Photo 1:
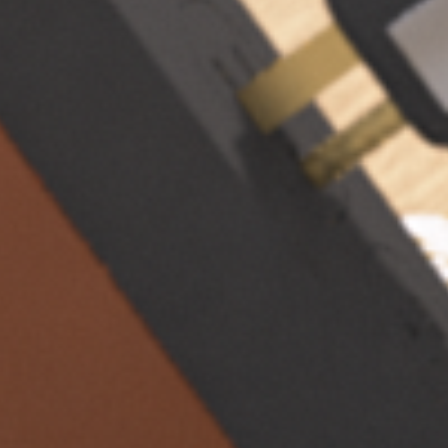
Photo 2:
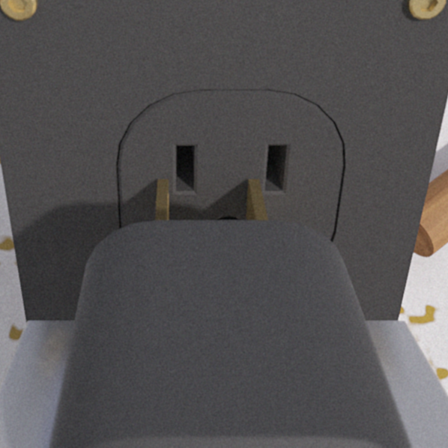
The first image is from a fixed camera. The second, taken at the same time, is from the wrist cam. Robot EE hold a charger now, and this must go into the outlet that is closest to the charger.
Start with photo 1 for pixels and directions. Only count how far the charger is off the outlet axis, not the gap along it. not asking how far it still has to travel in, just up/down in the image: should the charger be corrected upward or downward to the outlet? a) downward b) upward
b
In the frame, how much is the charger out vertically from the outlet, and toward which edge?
4.4 mm, toward the bottom edge
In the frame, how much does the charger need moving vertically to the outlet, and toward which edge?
4.4 mm, toward the top edge
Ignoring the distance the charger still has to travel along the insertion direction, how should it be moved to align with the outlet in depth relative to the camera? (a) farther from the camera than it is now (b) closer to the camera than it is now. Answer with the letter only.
a
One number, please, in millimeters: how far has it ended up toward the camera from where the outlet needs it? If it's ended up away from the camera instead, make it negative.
+3.0 mm
